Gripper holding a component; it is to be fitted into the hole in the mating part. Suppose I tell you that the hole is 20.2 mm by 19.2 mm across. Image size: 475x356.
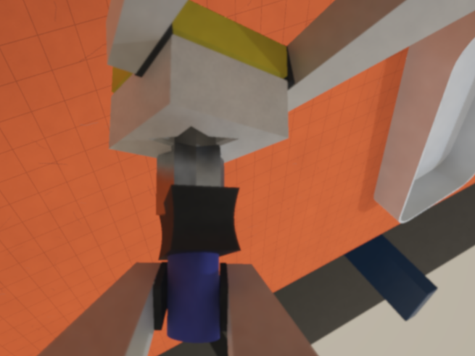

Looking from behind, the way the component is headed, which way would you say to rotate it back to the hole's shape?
Clockwise.
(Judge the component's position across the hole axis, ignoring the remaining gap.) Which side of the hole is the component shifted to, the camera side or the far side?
The far side, 6.9 mm.
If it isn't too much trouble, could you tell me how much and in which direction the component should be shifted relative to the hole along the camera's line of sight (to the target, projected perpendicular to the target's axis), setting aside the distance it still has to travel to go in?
6.9 mm toward the camera
